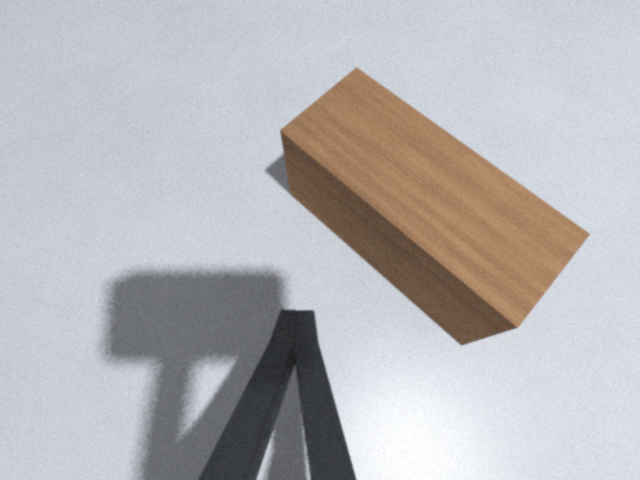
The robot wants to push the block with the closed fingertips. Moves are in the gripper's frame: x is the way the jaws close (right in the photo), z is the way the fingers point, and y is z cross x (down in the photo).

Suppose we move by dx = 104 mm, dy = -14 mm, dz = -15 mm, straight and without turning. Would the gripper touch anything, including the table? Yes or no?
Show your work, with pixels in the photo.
Path of the gripper's tip: (297, 322) to (618, 333)
Height above the table: 33 mm to 53 mm
After 63 mm, a finger hits the block at (497, 315).
Answer: Yes

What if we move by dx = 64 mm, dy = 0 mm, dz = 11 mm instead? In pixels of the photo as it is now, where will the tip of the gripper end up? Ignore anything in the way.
(461, 307)

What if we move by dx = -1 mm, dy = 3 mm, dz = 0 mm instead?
(294, 328)

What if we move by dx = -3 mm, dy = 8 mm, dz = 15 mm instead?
(293, 310)
